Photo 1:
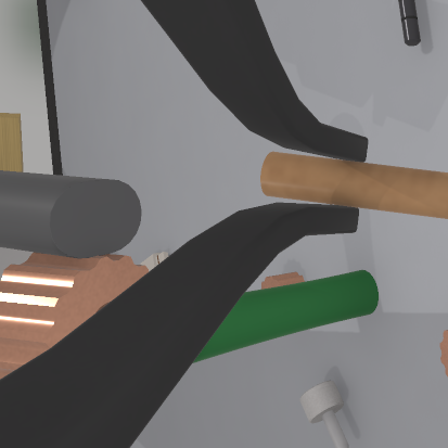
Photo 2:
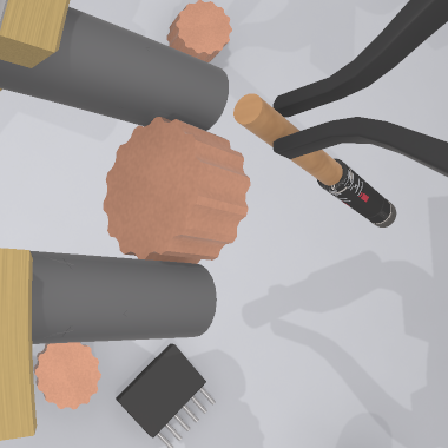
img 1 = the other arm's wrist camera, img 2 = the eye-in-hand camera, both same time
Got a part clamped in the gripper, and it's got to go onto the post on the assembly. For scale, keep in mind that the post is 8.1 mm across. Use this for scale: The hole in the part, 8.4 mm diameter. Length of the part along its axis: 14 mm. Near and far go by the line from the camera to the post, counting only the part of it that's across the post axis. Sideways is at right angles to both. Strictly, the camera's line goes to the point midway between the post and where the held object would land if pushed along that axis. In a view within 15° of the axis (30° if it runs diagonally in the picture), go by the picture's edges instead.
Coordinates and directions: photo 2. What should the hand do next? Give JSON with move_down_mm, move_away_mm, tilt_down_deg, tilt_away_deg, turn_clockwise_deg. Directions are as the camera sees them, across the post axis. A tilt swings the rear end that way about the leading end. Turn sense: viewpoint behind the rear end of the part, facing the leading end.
{"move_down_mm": -21.7, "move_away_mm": 21.2, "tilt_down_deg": -7, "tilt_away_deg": -2, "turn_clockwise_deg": 0}

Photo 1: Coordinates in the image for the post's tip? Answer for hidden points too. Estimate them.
[270, 173]

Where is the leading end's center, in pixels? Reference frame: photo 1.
[109, 325]

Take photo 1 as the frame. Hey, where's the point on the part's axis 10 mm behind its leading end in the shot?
[61, 319]

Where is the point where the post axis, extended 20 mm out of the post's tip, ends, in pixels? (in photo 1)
[166, 160]

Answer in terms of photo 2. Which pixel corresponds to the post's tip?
[247, 108]

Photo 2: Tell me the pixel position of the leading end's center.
[198, 199]

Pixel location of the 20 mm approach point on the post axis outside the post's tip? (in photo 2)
[203, 74]

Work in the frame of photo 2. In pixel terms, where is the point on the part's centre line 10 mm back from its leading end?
[163, 190]

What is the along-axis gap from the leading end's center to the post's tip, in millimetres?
24.5

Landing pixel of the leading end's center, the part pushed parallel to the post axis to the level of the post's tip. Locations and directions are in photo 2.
[259, 226]

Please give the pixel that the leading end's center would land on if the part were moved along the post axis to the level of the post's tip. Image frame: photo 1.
[241, 344]

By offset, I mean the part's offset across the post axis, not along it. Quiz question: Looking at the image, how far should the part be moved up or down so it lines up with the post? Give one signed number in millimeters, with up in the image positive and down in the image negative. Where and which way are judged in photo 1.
+30.3 mm
